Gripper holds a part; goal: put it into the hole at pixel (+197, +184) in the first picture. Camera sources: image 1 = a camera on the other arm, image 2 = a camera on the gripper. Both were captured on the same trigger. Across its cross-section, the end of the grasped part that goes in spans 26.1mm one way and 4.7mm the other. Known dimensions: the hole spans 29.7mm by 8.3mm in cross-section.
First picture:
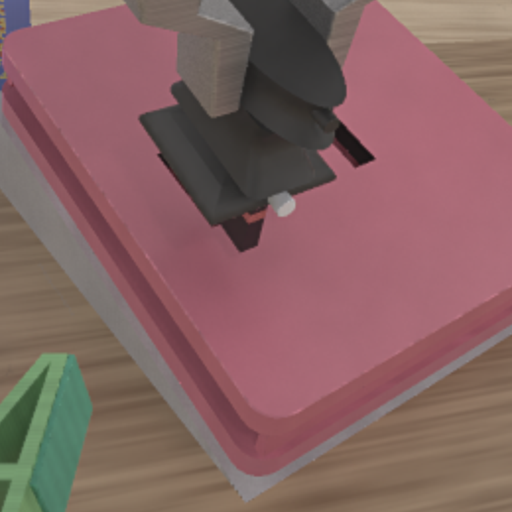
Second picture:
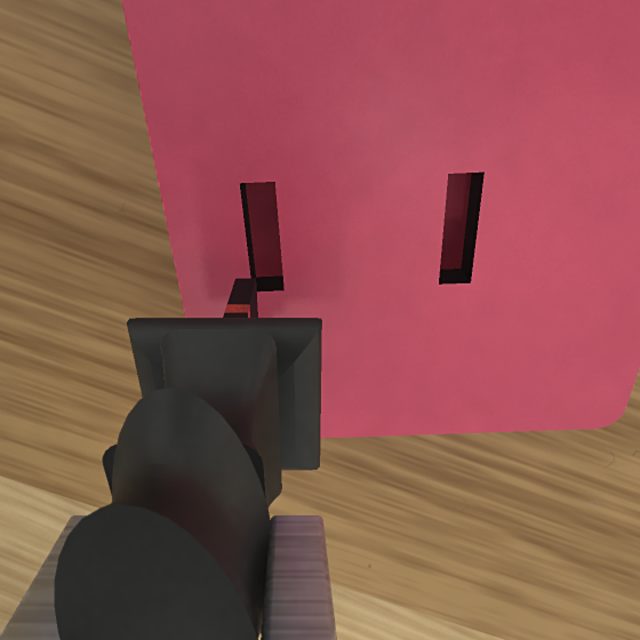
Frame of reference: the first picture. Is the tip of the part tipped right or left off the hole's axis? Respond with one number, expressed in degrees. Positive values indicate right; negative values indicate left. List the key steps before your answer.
Tip at [223, 215]
50 mm back along its center line: [254, 67]
If it were straight, that would be at [254, 67]
The difference has a component of 0.0 px left
At about 4.47 px/mm, that's 0.0 / 4.47 = 0.0 mm
Its rear end leans asin(0.0 / 50) = 0° that way
So: 0

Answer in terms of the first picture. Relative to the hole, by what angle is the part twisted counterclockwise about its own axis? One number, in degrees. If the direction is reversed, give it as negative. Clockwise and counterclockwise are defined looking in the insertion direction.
-3

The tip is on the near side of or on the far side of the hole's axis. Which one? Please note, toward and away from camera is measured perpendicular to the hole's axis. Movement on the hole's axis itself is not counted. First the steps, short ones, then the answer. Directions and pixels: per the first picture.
The first picture: tip at [223, 215], hole at [197, 184]
The second picture: tip at [249, 321], hole at [263, 240]
Let g be the gap along the axis, d the offset away from the first picture's camera, and s the offset to the right in the first picture
s ≈ 8.3 mm
In the first picture it looks -6.6 mm out along the axis: 0.68 g + 0.73 d - 0.02 s = -6.6
In the second picture it looks 20.4 mm out along the axis: 0.44 g - 0.84 d + 0.33 s = 20.4
Solving: g = 8.4 mm, d = -16.6 mm
So: near side
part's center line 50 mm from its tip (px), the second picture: [200, 544]
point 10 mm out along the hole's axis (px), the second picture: [258, 258]
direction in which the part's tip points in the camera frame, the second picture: [0.00, -0.40, 0.92]
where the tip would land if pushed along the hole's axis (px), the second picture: [253, 302]
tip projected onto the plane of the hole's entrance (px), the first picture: [218, 236]
